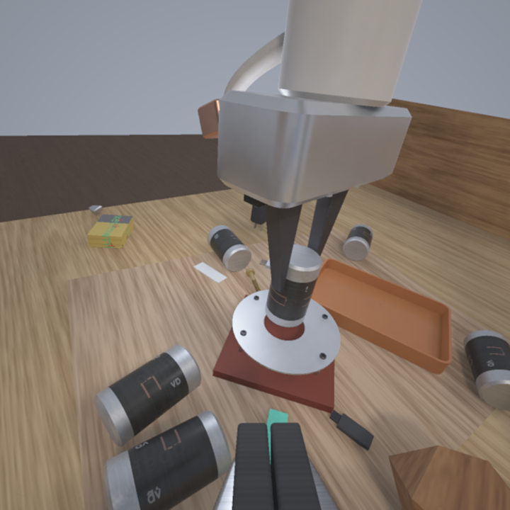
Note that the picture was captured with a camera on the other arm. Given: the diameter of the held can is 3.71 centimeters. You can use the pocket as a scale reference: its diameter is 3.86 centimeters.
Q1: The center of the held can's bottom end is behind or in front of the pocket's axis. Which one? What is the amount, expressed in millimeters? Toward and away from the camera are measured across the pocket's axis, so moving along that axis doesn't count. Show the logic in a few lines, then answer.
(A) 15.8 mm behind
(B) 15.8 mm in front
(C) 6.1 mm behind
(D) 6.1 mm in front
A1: Lower end at (284, 313), pocket at (284, 323)
Gap along the axis ≈ 7.1 mm
Pushed straight in, it lands at (283, 318)
Its miss has a component of 4.7 px away from the viewer
Scale that way ≈ 0.77 px/mm
Offset = 4.7 / 0.77 = 6.1 mm
So: C
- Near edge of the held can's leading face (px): (281, 325)
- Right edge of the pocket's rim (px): (304, 330)
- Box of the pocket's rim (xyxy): [263, 308, 305, 340]
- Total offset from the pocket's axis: 6.6 mm
